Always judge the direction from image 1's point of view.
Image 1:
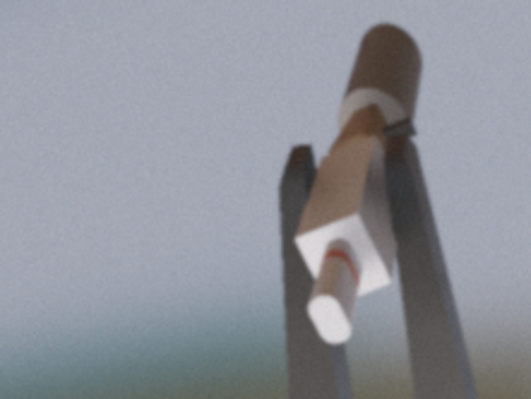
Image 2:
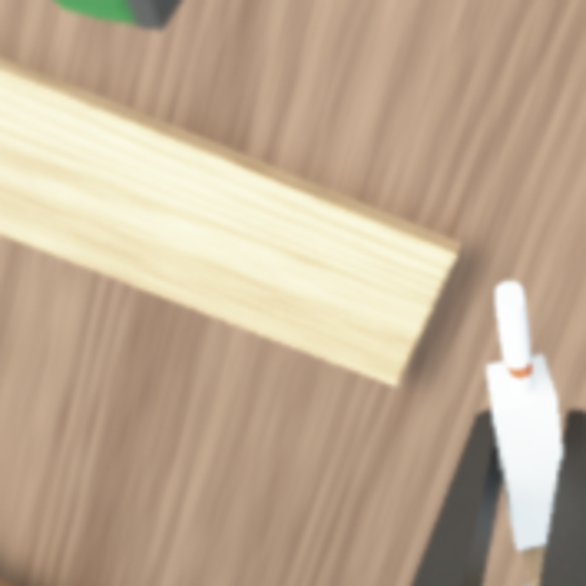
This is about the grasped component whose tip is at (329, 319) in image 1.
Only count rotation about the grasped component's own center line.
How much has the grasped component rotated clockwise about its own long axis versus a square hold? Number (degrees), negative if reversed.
-17
